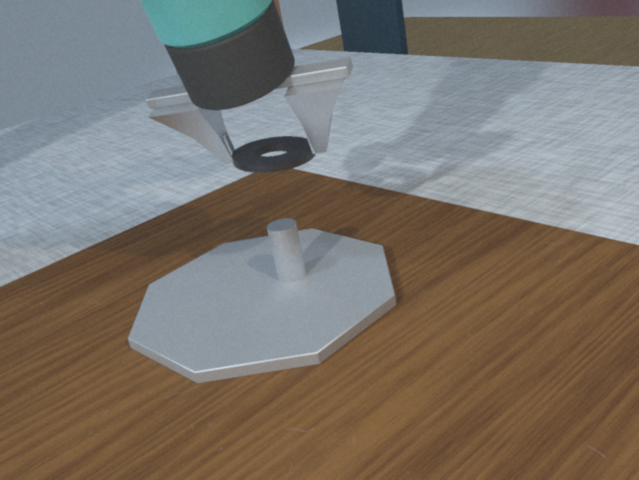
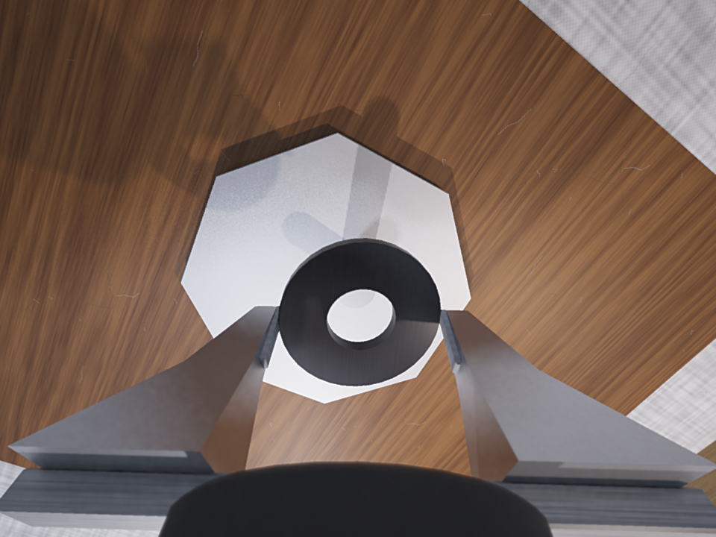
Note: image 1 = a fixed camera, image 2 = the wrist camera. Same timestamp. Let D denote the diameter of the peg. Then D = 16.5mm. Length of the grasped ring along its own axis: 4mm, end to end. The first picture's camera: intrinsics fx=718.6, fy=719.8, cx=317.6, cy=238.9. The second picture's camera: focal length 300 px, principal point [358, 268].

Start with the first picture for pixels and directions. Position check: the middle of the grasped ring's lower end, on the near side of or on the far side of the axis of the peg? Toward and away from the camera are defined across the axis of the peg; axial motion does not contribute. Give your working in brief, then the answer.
The first picture: leading end at [274, 157], peg at [281, 224]
The second picture: leading end at [360, 313], peg at [355, 290]
Let g be the gap along the axis, d the offset away from the first picture's camera, and s the offset to the right in the first picture
s ≈ 4.0 mm
In the first picture it looks 36.7 mm out along the axis: 0.92 g + 0.39 d = 36.7
In the second picture it looks 6.7 mm out along the axis: 0.42 g - 0.85 d - 0.32 s = 6.7
Solving: g = 36.3 mm, d = 8.5 mm
Final answer: far side
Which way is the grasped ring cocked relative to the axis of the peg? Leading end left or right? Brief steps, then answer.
Leading end at [274, 157]
10 mm back along its center line: [272, 140]
If it were straight, that would be at [270, 140]
The difference has a component of 1.2 px right
At about 1.85 px/mm, that's 1.2 / 1.85 = 0.6 mm
Its tail end leans asin(0.6 / 10) = 3° that way, so its leading end points left
Final answer: left
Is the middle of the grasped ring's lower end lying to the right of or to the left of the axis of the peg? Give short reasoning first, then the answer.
Leading end at [274, 157], peg at [281, 224]
Gap along the axis ≈ 36.2 mm
Pushed straight on, it lands at [287, 217]
Its miss has a component of 7.1 px right
Scale that way ≈ 1.78 px/mm
Offset = 7.1 / 1.78 = 4.0 mm
Final answer: right
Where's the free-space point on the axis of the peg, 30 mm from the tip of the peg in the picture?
[270, 174]
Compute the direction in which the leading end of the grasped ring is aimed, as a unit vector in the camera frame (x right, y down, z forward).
[0.11, 0.89, 0.44]
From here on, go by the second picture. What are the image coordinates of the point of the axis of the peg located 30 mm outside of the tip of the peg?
[358, 329]
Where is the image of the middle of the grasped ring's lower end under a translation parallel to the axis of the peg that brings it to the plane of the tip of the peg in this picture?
[356, 269]
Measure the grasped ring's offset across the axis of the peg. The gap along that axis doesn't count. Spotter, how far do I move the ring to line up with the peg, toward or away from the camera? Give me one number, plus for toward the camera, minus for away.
-9.4 mm
